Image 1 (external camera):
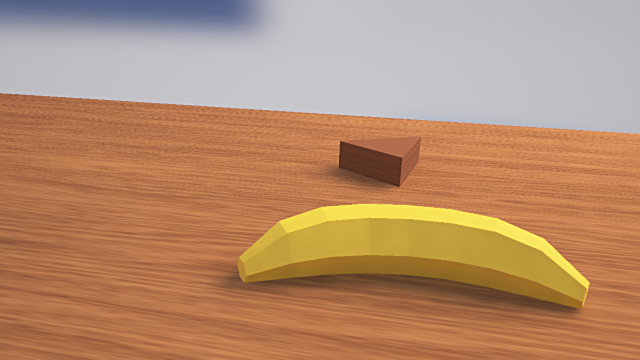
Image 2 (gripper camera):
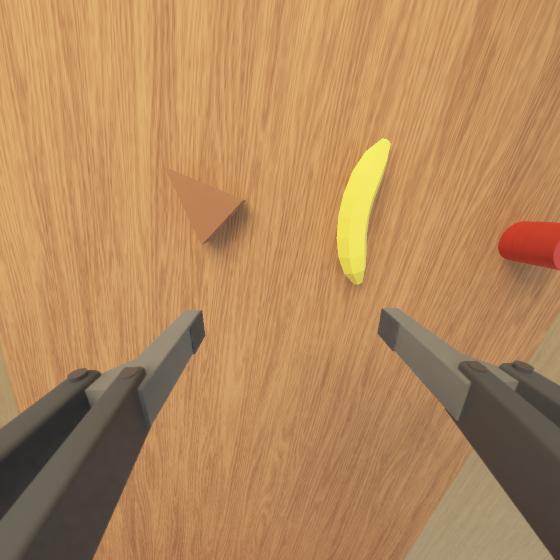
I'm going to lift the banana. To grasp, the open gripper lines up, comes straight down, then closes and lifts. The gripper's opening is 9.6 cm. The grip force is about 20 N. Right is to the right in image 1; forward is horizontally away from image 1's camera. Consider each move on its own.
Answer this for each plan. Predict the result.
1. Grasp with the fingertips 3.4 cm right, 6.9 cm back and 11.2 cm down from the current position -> It's held firmly, and lifts cleanly.
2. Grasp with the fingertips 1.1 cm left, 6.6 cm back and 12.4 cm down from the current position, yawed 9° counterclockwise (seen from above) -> A finger hits the table on the way in.
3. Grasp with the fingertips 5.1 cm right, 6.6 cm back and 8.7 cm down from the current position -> The fingers miss it, and close on air.
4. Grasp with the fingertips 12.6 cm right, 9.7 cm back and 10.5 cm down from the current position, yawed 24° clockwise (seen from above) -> The fingers miss it, and close on air.
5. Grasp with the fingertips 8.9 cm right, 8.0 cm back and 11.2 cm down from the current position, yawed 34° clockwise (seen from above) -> It's held firmly, and lifts cleanly.
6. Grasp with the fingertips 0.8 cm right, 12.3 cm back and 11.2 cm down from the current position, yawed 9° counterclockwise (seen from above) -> A finger hits the banana on the way in.
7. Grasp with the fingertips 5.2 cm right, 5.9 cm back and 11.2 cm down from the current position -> It's held firmly, and lifts cleanly.
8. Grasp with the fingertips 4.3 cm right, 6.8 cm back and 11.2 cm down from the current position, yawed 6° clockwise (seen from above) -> It's held firmly, and lifts cleanly.
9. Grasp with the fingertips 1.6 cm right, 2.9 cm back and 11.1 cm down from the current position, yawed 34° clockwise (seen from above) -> A finger hits the banana on the way in.
